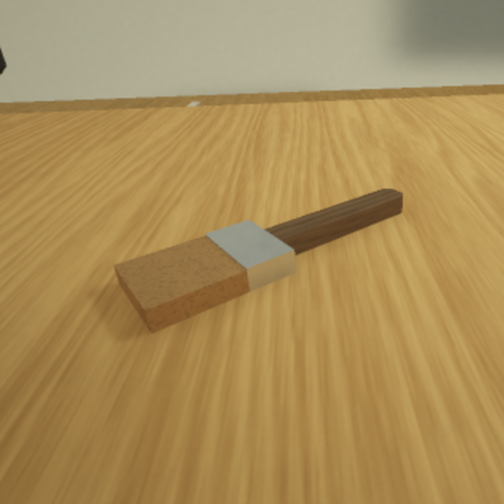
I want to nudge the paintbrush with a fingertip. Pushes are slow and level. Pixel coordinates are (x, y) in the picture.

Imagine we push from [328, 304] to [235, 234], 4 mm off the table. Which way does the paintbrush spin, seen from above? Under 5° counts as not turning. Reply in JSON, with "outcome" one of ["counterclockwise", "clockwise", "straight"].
{"outcome": "clockwise"}
